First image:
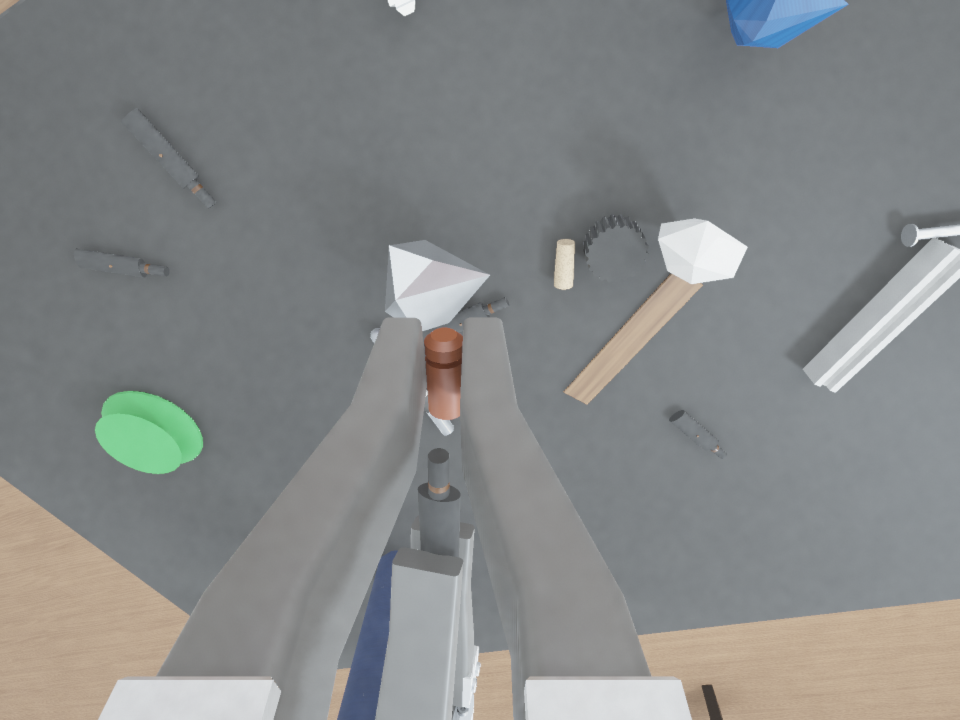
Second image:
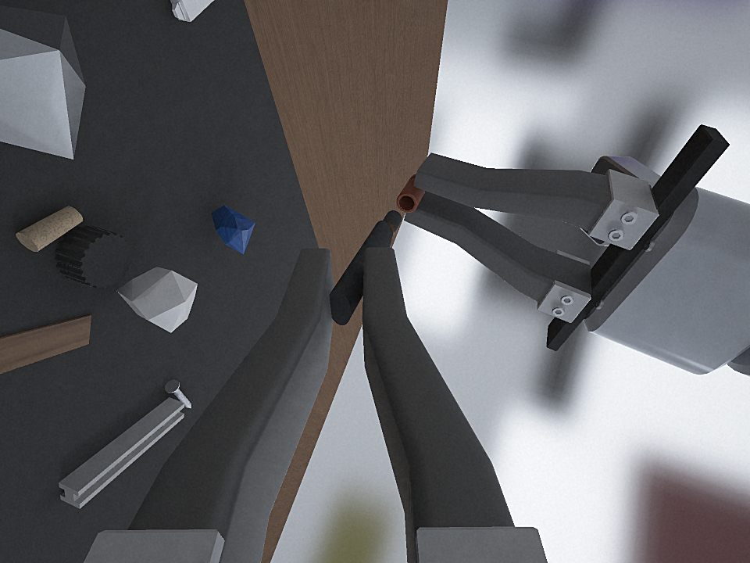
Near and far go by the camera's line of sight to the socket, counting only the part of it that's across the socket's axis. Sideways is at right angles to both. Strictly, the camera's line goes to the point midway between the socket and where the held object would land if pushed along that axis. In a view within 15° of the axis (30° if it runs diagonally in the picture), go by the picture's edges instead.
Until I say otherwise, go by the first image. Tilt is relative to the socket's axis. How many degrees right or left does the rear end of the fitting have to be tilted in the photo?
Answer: 2° right.
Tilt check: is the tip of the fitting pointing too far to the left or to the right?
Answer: right
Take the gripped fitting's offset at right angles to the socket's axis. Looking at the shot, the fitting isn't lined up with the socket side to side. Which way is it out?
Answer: Left
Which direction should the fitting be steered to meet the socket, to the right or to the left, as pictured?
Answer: It should be steered to the right.
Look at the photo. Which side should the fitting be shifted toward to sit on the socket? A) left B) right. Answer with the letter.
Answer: B
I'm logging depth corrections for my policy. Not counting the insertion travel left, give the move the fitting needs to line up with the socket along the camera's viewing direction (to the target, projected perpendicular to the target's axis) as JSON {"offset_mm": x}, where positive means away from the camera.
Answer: {"offset_mm": -0.8}
